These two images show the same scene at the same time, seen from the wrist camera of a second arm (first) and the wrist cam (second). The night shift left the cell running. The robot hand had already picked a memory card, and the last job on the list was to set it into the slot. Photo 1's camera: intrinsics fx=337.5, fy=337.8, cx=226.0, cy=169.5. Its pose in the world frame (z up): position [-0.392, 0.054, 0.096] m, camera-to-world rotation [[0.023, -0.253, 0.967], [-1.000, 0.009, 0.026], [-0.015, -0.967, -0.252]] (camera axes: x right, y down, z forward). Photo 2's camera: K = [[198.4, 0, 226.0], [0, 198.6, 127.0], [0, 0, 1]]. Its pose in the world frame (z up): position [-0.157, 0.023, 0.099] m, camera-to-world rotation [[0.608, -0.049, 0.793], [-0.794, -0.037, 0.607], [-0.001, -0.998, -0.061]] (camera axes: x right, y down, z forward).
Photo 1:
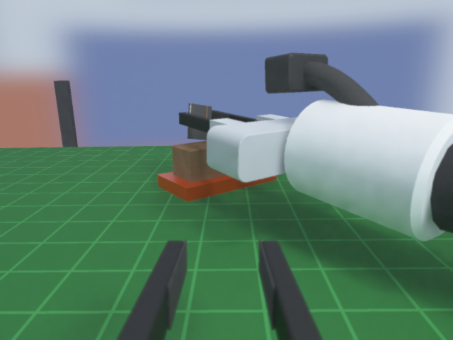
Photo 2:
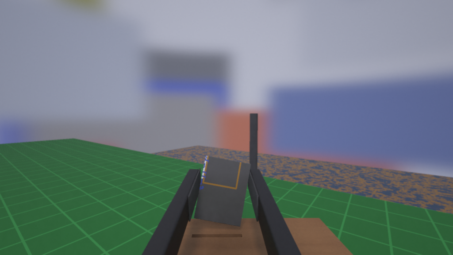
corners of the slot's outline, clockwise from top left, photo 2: [192, 234], [241, 233], [242, 237], [191, 237]
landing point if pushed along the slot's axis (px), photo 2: [217, 229]
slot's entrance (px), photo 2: [216, 235]
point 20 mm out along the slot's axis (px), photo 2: [216, 195]
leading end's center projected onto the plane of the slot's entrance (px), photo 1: [199, 144]
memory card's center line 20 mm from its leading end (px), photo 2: [224, 182]
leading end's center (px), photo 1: [199, 139]
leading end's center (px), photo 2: [217, 221]
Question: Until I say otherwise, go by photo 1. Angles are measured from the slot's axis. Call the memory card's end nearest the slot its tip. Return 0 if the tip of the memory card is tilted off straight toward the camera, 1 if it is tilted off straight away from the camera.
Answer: 0
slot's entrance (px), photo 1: [202, 144]
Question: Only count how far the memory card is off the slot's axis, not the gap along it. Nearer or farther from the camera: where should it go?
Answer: nearer
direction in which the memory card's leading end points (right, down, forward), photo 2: [-0.18, 0.98, -0.08]
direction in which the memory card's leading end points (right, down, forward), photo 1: [-0.05, 1.00, 0.03]
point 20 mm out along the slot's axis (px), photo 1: [201, 122]
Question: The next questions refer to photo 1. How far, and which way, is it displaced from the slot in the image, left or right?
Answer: 2.7 mm left
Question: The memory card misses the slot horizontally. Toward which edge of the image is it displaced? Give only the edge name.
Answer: left
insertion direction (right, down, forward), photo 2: [0.00, 1.00, 0.06]
